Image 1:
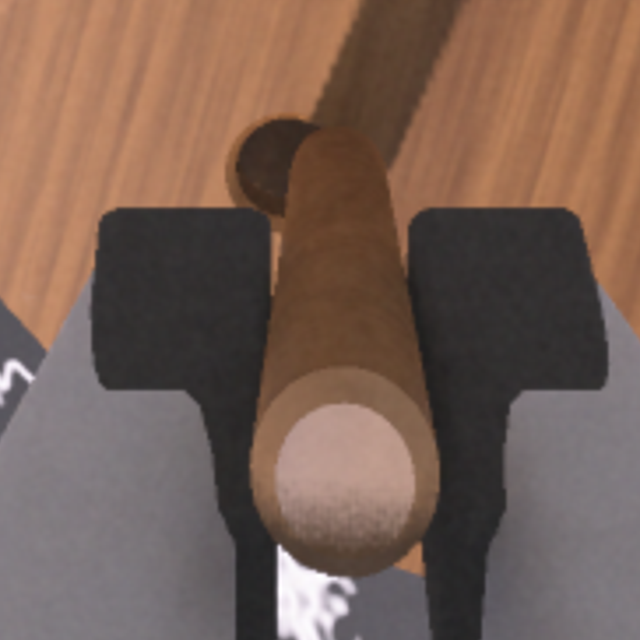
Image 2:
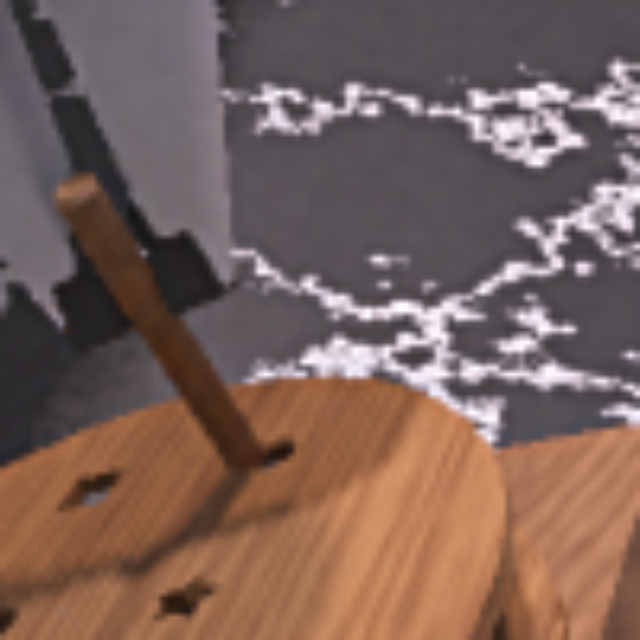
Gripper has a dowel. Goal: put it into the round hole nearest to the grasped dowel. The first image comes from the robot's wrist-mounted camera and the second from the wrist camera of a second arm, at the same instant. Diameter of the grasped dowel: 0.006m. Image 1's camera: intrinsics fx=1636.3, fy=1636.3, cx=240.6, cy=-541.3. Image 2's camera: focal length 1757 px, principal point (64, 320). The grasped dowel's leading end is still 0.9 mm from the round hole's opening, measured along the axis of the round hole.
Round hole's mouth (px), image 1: (288, 173)
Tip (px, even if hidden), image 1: (338, 174)
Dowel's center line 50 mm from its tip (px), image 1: (344, 446)
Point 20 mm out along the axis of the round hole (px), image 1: (295, 377)
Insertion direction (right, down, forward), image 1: [0.01, -0.08, 1.00]
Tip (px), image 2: (246, 458)
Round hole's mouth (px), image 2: (269, 455)
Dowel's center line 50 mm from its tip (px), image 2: (83, 204)
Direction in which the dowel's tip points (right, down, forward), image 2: [0.46, 0.66, 0.59]
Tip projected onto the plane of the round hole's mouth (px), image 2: (249, 463)
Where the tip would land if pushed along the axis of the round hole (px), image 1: (337, 167)
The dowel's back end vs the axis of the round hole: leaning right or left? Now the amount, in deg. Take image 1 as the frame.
Left, 1°
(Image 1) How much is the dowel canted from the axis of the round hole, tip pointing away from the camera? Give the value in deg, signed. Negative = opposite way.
19
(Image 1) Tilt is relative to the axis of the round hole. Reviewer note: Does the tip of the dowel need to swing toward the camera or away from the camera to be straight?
The tip needs to swing 19° toward the camera.
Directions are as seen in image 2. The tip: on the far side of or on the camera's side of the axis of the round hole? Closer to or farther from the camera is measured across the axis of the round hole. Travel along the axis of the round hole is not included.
Far side
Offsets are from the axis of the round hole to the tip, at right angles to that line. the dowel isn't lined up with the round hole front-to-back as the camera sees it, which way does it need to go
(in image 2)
forward, toward the camera
